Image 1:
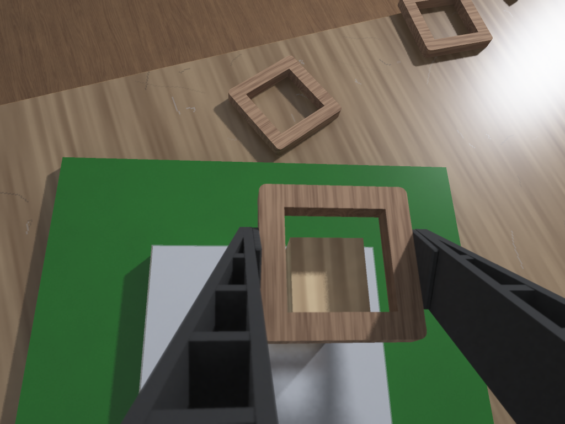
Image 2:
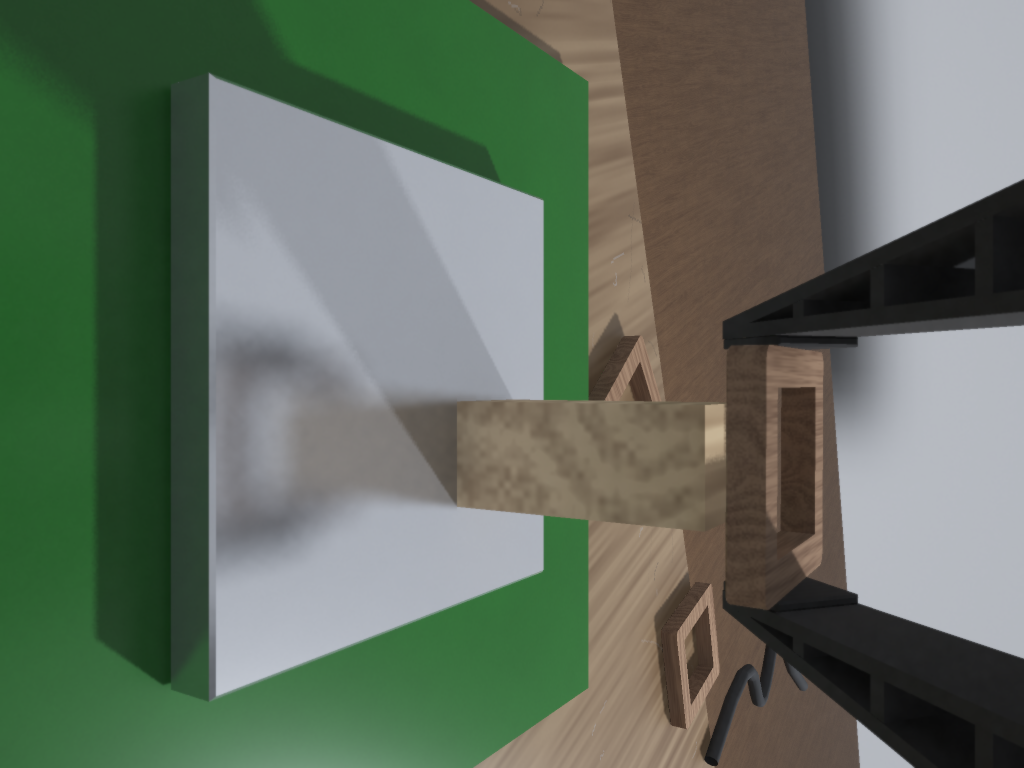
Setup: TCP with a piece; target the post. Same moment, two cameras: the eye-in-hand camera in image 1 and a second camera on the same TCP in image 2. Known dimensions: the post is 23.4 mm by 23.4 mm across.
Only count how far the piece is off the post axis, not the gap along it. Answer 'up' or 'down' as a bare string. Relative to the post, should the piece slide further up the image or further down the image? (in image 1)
down

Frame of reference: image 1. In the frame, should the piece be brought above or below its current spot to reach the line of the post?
Below

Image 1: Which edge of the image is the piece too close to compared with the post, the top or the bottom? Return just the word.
top
